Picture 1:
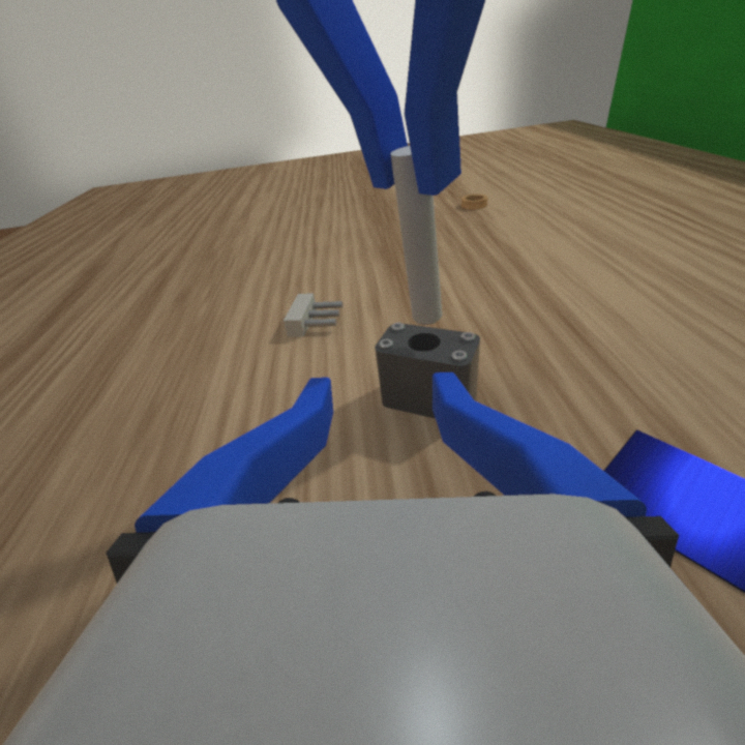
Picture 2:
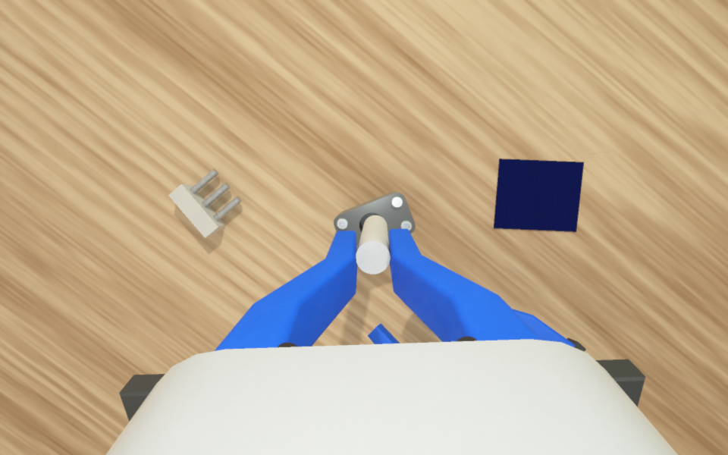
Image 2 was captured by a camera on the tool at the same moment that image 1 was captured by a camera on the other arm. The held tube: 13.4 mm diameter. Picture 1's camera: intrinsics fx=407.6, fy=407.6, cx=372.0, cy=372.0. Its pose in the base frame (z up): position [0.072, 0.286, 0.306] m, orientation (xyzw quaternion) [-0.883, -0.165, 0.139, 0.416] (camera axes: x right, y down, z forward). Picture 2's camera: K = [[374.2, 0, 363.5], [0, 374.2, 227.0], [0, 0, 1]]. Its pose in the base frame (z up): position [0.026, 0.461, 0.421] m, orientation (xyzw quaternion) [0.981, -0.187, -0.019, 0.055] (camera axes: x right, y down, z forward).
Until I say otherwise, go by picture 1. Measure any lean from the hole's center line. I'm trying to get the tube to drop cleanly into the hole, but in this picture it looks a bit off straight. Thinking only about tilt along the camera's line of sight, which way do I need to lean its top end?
Away from the camera
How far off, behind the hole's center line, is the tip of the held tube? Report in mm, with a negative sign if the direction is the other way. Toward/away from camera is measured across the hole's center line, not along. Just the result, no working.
-1
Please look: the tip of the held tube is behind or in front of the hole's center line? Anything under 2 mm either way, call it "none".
none
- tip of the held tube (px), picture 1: (427, 317)
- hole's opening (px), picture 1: (424, 341)
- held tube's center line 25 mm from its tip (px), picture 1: (422, 266)
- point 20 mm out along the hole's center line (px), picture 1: (422, 304)
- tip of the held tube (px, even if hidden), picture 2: (375, 226)
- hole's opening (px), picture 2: (372, 225)
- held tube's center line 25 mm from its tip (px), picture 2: (374, 235)
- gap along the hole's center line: 14 mm
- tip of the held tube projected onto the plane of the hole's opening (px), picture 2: (375, 224)
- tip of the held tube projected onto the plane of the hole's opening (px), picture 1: (428, 342)
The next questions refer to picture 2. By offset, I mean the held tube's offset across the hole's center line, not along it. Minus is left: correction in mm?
-2 mm
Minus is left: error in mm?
2 mm
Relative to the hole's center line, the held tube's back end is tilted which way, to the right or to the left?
left
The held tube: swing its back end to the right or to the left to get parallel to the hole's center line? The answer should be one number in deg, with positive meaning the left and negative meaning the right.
-2
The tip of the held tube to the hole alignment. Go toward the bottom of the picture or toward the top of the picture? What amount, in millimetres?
1 mm down
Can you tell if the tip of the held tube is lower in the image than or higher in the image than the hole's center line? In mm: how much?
1 mm higher
